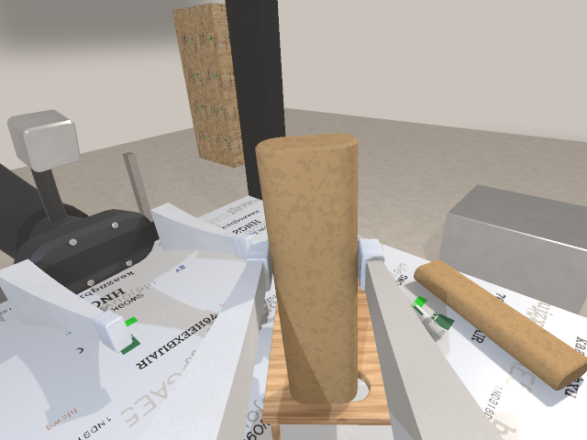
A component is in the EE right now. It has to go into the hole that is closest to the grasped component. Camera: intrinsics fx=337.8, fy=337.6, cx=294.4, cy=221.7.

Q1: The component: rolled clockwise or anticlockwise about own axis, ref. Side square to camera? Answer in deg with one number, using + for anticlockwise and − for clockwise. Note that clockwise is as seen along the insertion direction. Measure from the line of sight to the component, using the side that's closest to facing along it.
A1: -2
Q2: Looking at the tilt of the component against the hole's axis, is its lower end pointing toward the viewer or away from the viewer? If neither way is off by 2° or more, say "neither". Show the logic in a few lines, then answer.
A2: If it were straight, the component would be seen about 35° from end-on
It's seen about 35° from end-on
Its back end leans 35 - 35 = 0°
=> neither
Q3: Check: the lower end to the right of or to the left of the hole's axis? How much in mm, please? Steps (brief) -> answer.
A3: Lower end at [323, 389], hole at [335, 384]
Gap along the axis ≈ 2.2 mm
Pushed straight in, it lands at [323, 391]
Its miss has a component of 12.3 px to the left
Scale that way ≈ 1.73 px/mm
Offset = 12.3 / 1.73 = 7.1 mm
=> 7.1 mm left
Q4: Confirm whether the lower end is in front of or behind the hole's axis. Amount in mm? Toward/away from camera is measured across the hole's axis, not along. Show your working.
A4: Lower end at [323, 389], hole at [335, 384]
Gap along the axis ≈ 2.2 mm
Pushed straight in, it lands at [323, 391]
Its miss has a component of 8.0 px toward the viewer
Scale that way ≈ 1.56 px/mm
Offset = 8.0 / 1.56 = 5.1 mm
=> 5.1 mm in front
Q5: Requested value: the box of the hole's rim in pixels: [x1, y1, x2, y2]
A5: [303, 370, 369, 400]
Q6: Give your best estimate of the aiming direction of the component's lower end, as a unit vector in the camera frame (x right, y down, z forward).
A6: [0.09, 0.88, 0.47]
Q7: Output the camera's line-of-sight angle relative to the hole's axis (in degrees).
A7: 36
